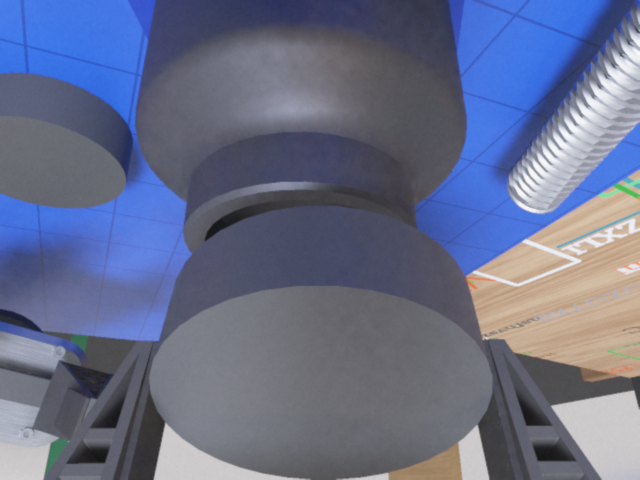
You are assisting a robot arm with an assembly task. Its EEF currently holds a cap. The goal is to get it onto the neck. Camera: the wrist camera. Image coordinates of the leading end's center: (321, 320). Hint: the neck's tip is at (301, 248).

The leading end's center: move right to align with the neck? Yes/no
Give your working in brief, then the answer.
Leading end at (321, 320), neck at (301, 248)
Gap along the axis ≈ 17.4 mm
Pushed straight on, it lands at (321, 233)
Its miss has a component of 19.8 px right
Scale that way ≈ 5.11 px/mm
Offset = 19.8 / 5.11 = 3.9 mm
Answer: no
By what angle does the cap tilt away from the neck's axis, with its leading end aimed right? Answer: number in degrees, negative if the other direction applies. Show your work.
Leading end at (321, 320)
10 mm back along its center line: (320, 368)
If it were straight, that would be at (321, 377)
The difference has a component of 1.3 px left
At about 6.03 px/mm, that's 1.3 / 6.03 = 0.2 mm
Its rear end leans asin(0.2 / 10) = 1° that way, so its leading end points right
Answer: 1
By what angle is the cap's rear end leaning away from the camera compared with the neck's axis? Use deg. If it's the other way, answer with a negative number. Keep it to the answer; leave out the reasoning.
-21
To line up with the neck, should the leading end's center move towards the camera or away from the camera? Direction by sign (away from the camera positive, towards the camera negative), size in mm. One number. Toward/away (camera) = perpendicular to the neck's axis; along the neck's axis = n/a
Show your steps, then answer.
Leading end at (321, 320), neck at (301, 248)
Gap along the axis ≈ 17.4 mm
Pushed straight on, it lands at (321, 233)
Its miss has a component of 15.3 px towards the camera
Scale that way ≈ 2.3 px/mm
Offset = 15.3 / 2.3 = 6.7 mm
Answer: 6.7
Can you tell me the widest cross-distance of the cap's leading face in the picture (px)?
298
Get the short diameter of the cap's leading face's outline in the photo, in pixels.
197
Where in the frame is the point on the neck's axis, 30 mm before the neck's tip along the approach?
(299, 401)
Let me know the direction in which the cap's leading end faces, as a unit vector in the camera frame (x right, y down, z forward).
[0.01, -0.66, 0.75]
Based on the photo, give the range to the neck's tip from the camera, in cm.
11.3 cm
